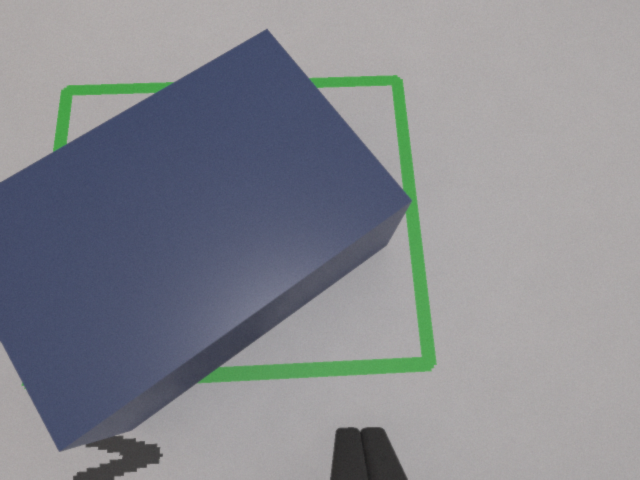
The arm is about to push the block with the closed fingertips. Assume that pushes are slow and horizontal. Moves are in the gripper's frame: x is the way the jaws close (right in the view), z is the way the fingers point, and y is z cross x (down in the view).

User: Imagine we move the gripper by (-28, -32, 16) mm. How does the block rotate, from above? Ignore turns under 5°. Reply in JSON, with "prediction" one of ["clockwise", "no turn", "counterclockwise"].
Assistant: {"prediction": "no turn"}

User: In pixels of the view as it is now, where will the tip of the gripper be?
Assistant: (245, 290)

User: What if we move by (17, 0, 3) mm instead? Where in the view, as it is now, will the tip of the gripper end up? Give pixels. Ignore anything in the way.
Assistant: (426, 435)

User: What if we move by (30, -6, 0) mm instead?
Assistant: (489, 420)

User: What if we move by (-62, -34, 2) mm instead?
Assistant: (82, 303)
